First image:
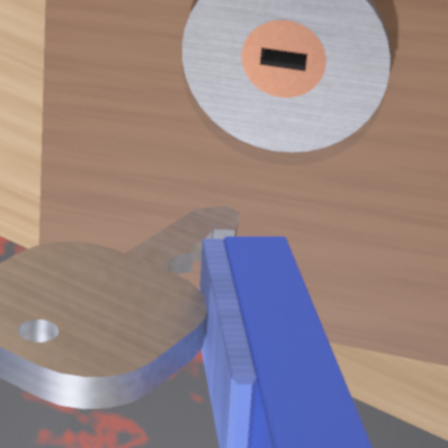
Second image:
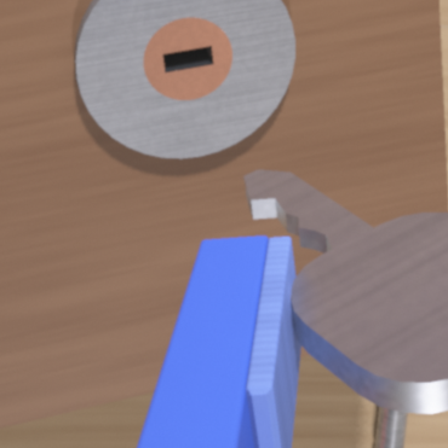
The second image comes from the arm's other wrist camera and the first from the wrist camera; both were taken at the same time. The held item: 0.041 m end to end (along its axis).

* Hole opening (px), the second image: [188, 59]
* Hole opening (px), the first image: [283, 59]
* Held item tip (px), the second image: [252, 182]
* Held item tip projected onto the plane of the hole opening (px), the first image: [281, 77]
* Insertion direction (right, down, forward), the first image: [0.30, -0.36, 0.88]
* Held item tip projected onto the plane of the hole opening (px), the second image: [186, 40]
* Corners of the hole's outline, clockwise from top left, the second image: [162, 54], [211, 45], [213, 64], [165, 72]
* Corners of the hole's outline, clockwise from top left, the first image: [261, 47], [307, 53], [305, 71], [259, 64]
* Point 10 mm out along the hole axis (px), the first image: [273, 86]
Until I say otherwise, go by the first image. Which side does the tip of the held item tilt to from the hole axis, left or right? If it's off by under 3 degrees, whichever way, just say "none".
Right
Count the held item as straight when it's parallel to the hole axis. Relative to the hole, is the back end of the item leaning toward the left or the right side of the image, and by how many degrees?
Toward the left side, 22 degrees
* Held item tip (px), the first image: [231, 217]
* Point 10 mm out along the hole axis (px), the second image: [201, 87]
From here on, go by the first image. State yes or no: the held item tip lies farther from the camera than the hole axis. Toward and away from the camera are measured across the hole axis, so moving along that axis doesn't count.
Yes
